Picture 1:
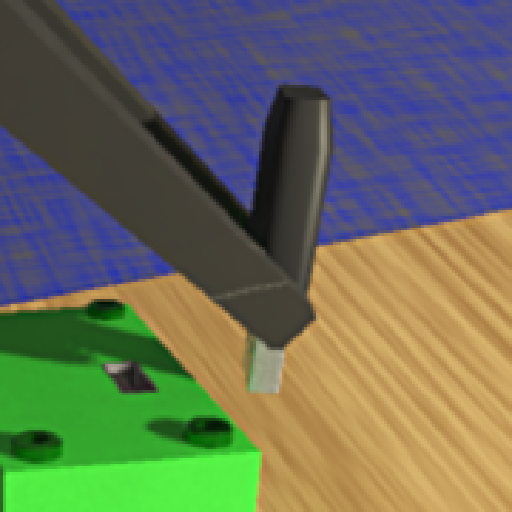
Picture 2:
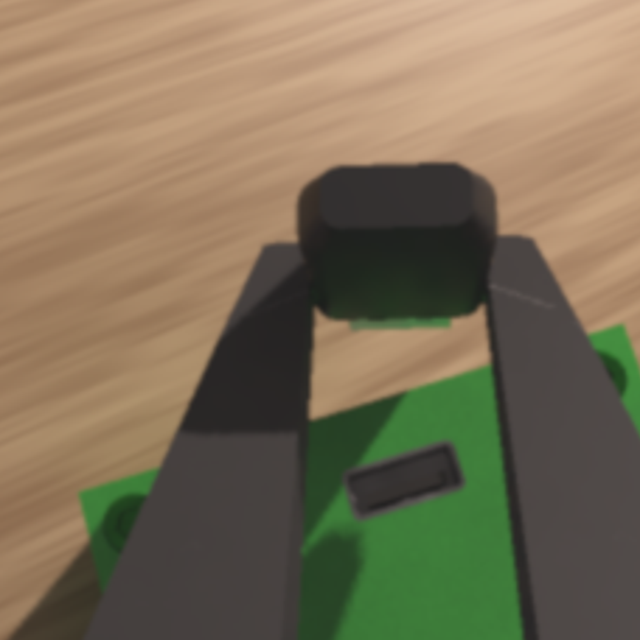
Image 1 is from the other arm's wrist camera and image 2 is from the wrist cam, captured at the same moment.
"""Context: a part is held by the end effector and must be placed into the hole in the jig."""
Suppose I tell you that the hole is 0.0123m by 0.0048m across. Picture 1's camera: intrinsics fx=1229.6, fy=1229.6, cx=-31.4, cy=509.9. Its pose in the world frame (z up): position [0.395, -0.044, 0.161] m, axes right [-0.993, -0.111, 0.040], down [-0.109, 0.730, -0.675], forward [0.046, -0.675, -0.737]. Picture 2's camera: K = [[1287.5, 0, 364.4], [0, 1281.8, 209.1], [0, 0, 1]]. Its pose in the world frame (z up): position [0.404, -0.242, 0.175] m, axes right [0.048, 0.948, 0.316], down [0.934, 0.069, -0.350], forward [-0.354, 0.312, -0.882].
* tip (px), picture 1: (259, 379)
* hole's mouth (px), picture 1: (129, 377)
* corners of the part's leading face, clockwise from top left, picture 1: (241, 364), (270, 367), (278, 394), (247, 392)
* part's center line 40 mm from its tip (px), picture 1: (301, 106)
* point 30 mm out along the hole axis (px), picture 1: (138, 180)
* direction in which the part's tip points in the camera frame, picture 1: [-0.04, 0.89, 0.45]
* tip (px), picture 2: (399, 311)
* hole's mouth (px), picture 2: (403, 480)
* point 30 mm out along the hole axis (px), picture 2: (406, 459)
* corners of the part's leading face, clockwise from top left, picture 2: (348, 294), (449, 291), (451, 328), (349, 331)
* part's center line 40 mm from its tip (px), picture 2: (396, 202)
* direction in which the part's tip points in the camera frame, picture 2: [0.03, 0.32, 0.95]
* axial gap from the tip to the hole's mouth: 0 mm
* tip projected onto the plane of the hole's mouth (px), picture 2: (399, 311)
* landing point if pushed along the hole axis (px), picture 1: (258, 381)
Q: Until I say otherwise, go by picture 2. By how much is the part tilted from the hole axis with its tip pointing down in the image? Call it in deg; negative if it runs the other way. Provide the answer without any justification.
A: 3.1
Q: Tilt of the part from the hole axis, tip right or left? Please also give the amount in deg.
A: right, 0.6°
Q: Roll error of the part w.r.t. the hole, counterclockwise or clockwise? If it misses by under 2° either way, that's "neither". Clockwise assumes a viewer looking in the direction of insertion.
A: clockwise
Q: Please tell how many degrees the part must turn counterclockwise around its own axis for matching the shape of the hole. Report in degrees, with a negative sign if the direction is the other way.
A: 15.8
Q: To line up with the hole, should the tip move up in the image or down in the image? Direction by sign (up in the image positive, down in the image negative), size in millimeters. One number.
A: -20
